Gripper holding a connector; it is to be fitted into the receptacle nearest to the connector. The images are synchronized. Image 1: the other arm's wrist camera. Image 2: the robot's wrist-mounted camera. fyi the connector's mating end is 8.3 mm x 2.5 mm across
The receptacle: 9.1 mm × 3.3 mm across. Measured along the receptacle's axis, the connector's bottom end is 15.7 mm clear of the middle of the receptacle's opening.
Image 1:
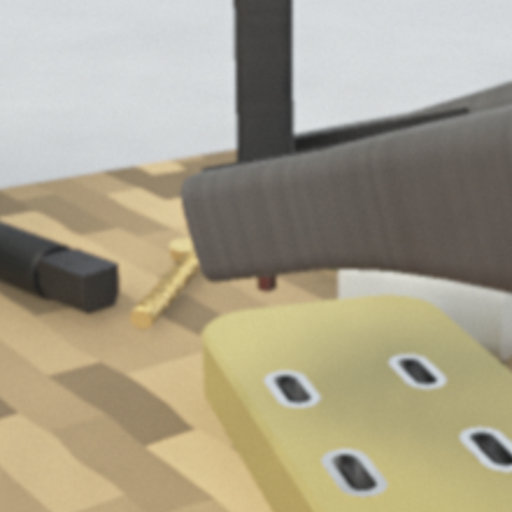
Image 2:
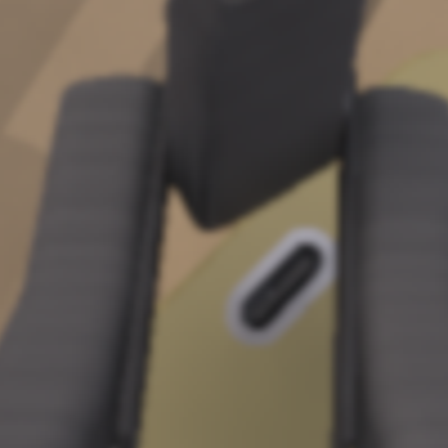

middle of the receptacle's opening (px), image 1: (291, 389)
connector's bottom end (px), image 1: (266, 280)
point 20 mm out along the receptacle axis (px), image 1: (291, 243)
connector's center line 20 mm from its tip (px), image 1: (264, 121)
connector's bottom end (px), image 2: (253, 197)
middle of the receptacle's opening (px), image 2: (282, 285)
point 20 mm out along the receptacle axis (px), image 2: (292, 201)
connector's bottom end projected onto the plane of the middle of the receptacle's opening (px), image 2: (248, 263)
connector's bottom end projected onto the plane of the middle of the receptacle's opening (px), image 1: (268, 394)

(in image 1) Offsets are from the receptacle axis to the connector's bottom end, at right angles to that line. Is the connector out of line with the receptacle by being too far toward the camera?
Yes

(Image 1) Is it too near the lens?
Yes

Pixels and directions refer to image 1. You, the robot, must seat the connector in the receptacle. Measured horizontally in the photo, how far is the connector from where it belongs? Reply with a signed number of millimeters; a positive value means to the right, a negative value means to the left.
-3.1 mm

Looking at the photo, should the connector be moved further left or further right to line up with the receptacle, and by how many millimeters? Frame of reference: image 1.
Further right, 3.1 mm

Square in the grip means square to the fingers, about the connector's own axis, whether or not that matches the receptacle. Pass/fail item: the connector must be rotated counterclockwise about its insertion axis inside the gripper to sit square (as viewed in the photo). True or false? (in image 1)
False

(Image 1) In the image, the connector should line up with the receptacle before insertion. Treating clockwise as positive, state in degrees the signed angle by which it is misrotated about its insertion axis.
+16°

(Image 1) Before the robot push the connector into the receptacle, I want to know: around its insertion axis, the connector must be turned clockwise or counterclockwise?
Counterclockwise

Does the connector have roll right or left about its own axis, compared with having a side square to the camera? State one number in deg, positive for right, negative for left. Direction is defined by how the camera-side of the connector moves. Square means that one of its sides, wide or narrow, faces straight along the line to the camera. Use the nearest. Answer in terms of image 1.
0
